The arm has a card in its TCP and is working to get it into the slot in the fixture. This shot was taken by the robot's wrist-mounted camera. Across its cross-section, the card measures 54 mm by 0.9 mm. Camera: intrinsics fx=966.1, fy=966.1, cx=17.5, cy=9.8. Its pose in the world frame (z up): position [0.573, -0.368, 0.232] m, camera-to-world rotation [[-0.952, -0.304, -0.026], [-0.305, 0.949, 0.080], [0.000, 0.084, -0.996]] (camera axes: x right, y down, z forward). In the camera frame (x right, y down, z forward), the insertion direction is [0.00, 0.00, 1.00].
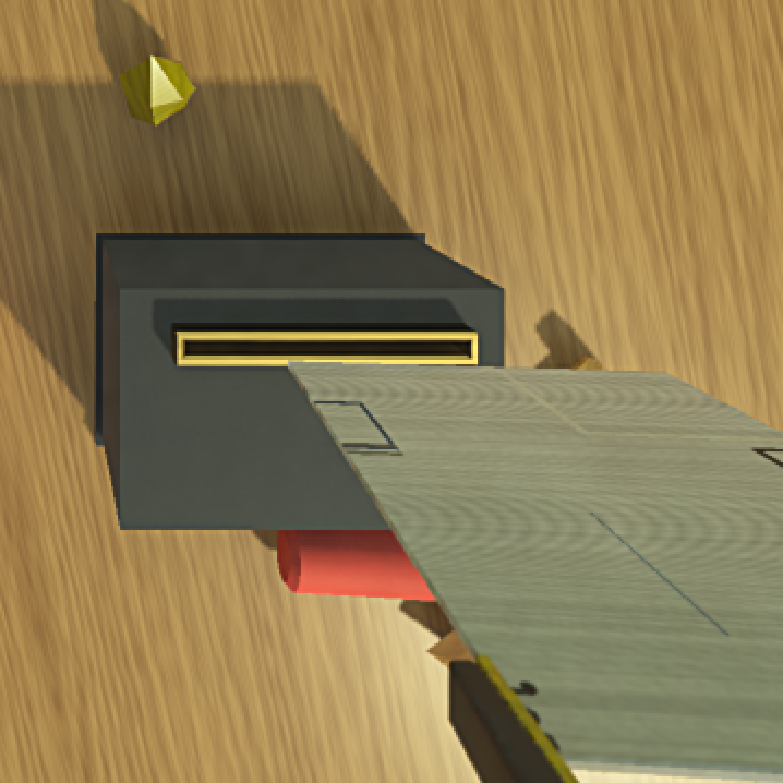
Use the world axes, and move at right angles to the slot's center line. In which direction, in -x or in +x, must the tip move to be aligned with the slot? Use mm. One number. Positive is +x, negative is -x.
2.2

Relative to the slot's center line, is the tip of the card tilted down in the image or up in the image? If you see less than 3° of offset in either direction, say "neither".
down

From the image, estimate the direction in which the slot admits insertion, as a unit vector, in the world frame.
[-0.03, 0.08, -1.00]

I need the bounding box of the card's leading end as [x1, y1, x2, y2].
[296, 360, 655, 377]

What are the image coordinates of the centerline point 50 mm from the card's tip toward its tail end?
(667, 521)

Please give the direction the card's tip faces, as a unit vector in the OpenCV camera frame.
[0.09, 0.07, 0.99]

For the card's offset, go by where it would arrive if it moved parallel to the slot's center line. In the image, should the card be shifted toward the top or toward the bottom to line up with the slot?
Toward the bottom

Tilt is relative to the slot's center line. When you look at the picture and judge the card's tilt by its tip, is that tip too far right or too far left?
The tip is too far right.

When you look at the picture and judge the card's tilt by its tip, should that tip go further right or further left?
The tip should go further left.

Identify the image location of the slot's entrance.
(327, 349)

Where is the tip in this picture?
(473, 369)

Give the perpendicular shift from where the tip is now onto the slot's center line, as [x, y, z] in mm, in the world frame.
[2.2, 14.9, 1.1]
